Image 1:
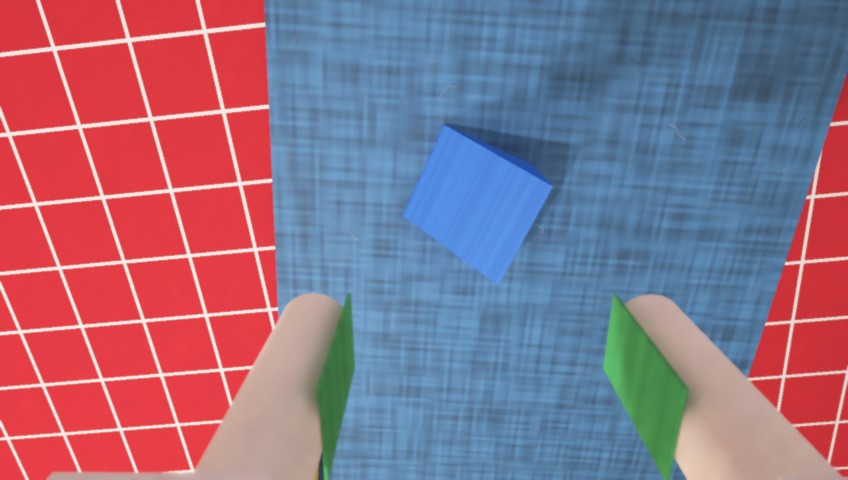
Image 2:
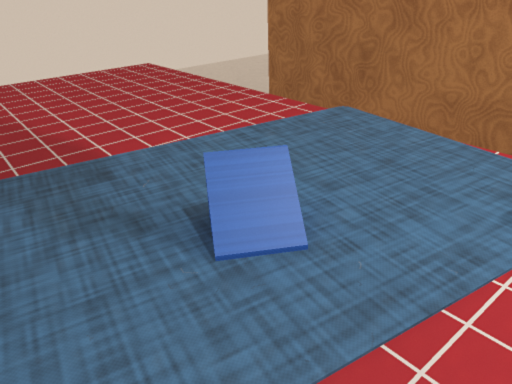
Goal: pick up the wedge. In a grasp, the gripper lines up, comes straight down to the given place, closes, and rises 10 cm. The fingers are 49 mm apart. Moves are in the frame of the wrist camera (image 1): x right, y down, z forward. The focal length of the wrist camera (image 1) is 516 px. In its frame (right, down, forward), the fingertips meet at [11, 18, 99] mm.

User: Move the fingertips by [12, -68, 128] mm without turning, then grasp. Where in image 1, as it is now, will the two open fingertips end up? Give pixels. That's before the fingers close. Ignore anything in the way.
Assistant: [419, 125] and [530, 125]

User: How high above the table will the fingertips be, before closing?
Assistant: 10 mm

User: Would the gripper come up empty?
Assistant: Yes

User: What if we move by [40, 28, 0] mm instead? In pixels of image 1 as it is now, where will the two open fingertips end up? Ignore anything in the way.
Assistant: [558, 478] and [813, 479]

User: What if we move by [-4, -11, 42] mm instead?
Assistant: [361, 264] and [540, 265]

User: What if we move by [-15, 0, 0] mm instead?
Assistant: [277, 331] and [531, 332]

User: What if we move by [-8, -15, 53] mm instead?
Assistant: [351, 250] and [518, 250]

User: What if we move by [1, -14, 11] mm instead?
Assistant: [364, 258] and [593, 259]

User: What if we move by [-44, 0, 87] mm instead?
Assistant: [264, 288] and [400, 289]

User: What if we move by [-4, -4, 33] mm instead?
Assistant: [354, 293] and [545, 294]
